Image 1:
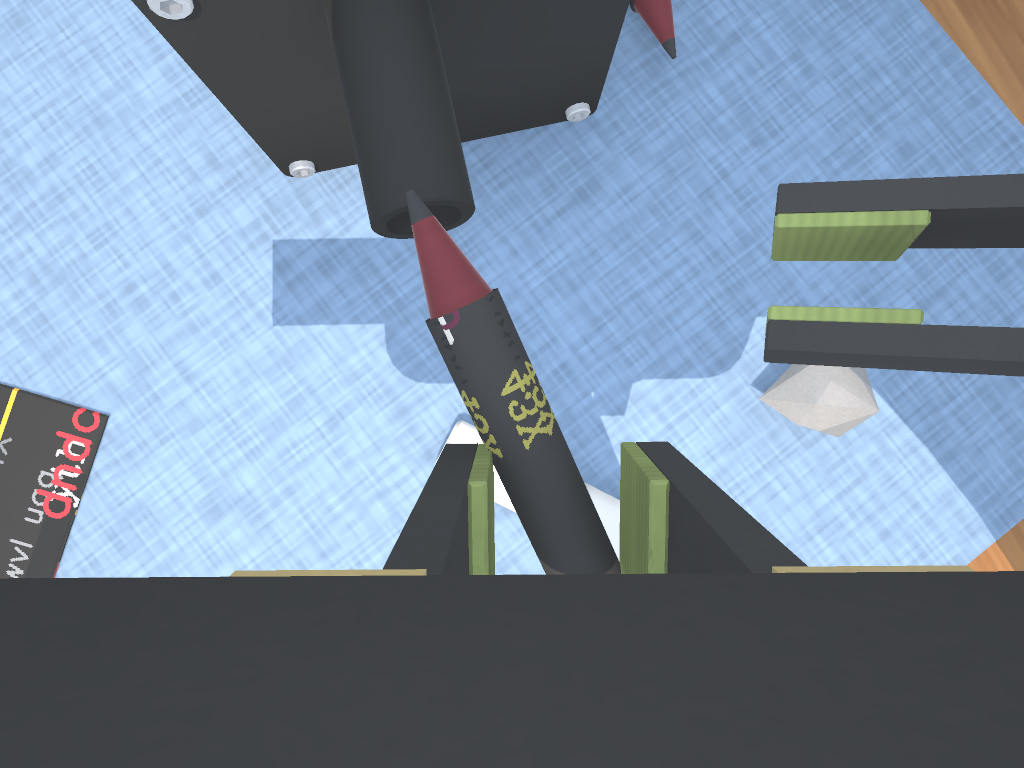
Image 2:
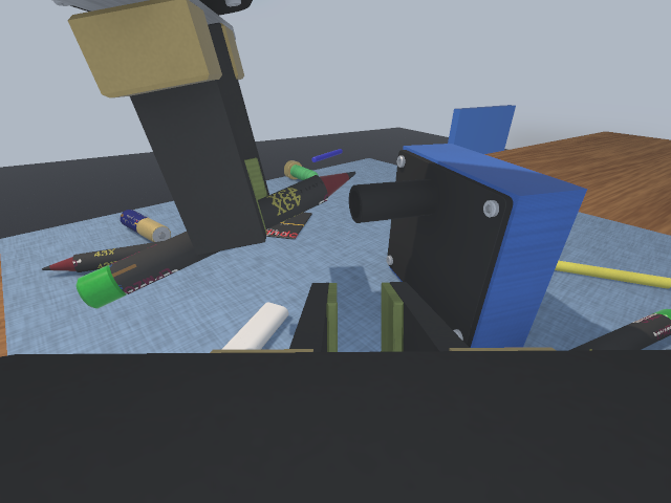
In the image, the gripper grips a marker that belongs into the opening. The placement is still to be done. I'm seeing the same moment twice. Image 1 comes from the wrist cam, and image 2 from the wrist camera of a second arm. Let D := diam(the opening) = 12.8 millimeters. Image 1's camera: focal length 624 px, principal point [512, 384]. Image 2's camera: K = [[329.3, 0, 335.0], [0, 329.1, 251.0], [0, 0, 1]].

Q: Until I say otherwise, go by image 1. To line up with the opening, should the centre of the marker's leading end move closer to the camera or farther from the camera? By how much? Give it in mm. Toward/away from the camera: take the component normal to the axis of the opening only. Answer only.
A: 14.4 mm farther
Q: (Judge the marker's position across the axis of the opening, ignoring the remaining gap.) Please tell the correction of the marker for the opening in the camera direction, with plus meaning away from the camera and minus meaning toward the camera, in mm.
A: +14.4 mm
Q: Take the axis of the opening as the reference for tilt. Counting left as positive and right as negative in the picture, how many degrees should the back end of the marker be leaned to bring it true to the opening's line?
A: 13°
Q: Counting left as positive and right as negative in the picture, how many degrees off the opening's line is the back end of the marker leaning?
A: -13°
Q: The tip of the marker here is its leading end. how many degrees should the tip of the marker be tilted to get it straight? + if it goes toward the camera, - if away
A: -14°
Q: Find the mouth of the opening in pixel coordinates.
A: [424, 220]
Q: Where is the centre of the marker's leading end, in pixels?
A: [409, 191]
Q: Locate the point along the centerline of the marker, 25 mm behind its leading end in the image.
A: [482, 350]
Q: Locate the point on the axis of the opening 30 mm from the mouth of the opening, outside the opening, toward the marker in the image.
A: [462, 399]
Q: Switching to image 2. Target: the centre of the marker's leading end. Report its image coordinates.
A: [355, 172]
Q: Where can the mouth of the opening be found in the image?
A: [354, 204]
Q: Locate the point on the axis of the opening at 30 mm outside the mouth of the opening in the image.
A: [289, 210]
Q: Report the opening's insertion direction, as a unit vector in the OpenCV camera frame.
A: [0.95, -0.13, 0.27]
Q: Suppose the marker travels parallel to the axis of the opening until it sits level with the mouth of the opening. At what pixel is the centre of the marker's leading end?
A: [356, 172]
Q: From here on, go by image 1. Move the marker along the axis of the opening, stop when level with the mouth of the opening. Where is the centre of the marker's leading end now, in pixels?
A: [408, 188]
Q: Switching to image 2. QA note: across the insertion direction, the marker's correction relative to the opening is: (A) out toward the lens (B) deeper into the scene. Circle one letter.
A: B
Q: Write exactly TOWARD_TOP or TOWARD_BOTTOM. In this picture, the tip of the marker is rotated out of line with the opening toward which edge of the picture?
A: TOWARD_TOP
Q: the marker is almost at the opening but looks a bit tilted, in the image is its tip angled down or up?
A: its tip is angled up.
